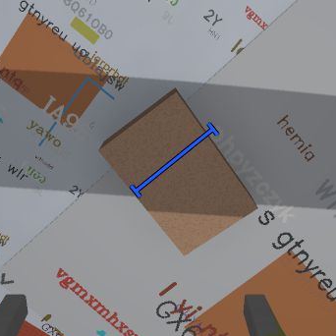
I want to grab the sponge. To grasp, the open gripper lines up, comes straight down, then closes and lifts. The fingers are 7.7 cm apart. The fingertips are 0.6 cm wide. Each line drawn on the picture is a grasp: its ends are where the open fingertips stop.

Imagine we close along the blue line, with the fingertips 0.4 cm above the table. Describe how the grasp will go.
It's held firmly, and lifts cleanly.
